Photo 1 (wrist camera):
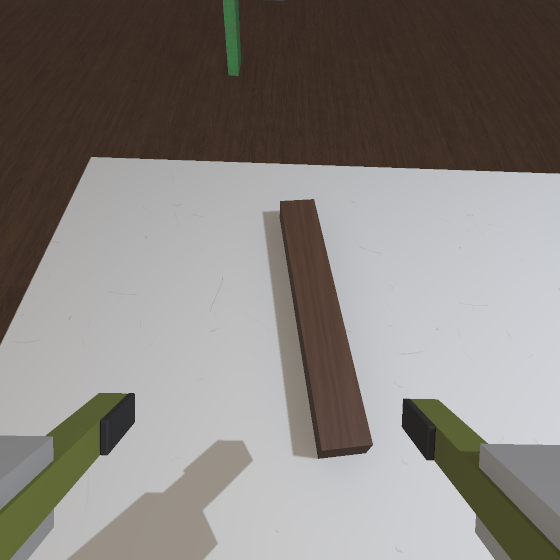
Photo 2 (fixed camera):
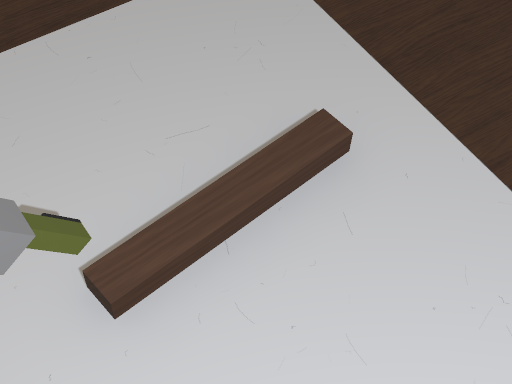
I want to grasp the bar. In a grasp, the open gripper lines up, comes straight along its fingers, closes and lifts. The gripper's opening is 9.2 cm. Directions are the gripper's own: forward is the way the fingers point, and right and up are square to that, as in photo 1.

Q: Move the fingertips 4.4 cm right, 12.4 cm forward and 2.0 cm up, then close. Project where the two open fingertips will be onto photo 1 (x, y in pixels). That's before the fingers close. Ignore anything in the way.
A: [268, 306] and [408, 309]

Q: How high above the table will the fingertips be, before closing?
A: 0.6 cm

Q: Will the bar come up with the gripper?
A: Yes

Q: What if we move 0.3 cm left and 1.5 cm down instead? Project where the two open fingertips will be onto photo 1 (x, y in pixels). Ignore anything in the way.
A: [125, 450] and [390, 454]

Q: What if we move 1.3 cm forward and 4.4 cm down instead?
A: [146, 506] and [386, 509]
